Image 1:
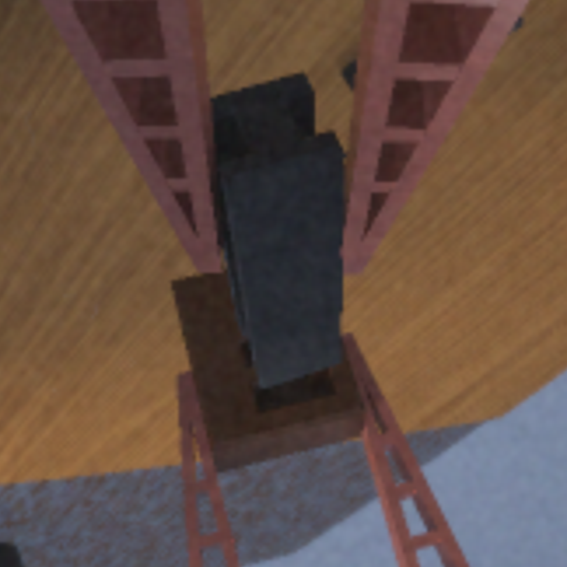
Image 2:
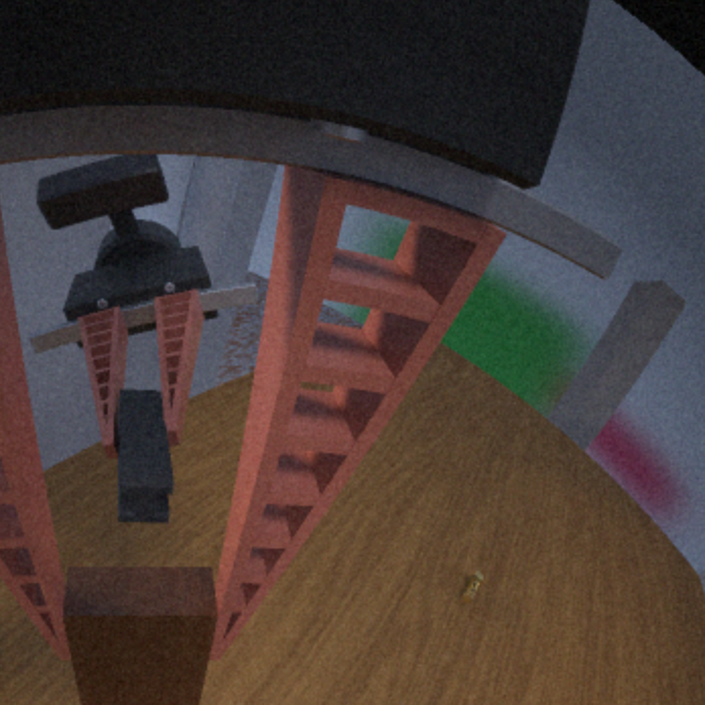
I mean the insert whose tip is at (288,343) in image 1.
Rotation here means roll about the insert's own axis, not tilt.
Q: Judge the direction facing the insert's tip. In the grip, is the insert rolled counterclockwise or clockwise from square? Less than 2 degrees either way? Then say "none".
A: Clockwise
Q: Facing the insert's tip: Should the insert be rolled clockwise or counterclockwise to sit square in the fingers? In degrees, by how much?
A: Counterclockwise, 19.4 degrees
